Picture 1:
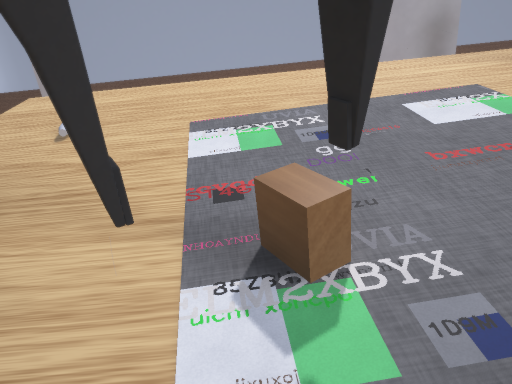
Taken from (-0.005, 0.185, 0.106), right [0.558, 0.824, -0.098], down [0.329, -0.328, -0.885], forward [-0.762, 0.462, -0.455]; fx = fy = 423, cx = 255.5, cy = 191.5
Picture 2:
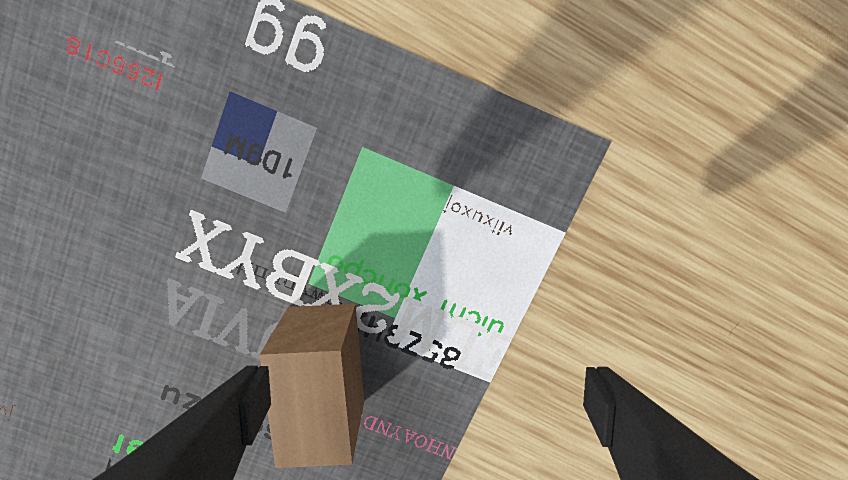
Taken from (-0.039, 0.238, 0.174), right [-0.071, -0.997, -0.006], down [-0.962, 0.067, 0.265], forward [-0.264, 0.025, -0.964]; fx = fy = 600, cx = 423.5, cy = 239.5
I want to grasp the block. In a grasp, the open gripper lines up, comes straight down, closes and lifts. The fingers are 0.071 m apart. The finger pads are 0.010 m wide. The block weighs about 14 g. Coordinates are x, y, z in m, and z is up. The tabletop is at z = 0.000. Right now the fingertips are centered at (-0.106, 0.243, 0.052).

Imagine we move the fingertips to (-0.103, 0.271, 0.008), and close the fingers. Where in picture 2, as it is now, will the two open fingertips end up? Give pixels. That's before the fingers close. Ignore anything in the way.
(211, 306) and (450, 306)

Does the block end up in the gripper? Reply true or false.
true
